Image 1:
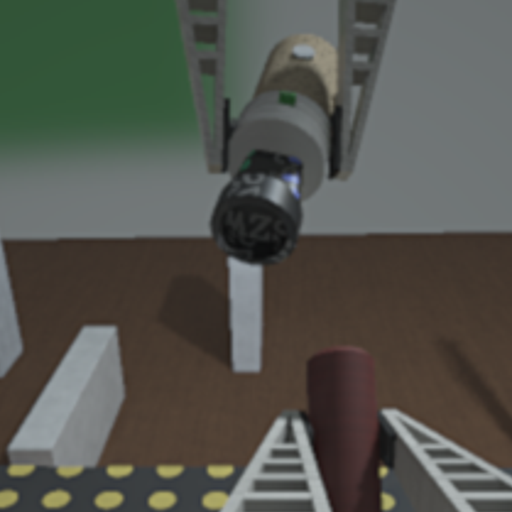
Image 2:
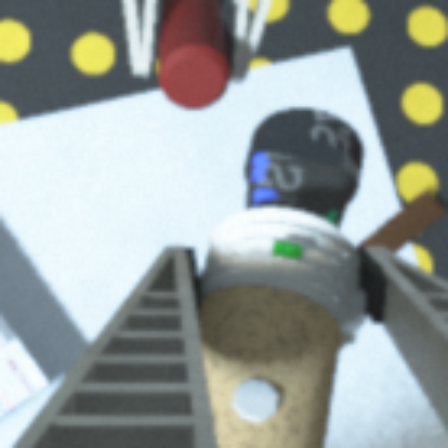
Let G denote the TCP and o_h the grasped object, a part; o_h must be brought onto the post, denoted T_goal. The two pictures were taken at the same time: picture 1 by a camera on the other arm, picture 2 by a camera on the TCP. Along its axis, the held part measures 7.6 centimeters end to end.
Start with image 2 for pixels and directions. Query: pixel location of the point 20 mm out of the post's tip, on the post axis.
[199, 123]

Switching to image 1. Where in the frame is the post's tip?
[339, 356]

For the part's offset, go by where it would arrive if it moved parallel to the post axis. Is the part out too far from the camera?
No

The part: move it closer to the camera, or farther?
Farther

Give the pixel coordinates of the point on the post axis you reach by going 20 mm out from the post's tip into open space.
[336, 282]

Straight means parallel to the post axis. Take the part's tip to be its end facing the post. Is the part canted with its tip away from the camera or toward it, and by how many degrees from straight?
Tip toward the camera, 19°

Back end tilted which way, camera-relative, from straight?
Away from the camera.

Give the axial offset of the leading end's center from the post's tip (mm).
32 mm

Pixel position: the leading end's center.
[253, 232]

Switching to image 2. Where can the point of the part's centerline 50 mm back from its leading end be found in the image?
[262, 359]

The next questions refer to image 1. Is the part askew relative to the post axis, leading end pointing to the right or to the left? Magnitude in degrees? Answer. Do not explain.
left, 11°

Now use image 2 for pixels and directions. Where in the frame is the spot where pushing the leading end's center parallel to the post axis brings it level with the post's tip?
[287, 77]

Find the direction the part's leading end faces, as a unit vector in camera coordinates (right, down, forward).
[0.25, -0.78, 0.57]

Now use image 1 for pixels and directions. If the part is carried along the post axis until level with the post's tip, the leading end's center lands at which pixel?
[253, 352]

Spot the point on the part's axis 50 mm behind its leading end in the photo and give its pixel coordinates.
[289, 121]

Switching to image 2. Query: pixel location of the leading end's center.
[307, 148]

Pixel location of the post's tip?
[195, 81]
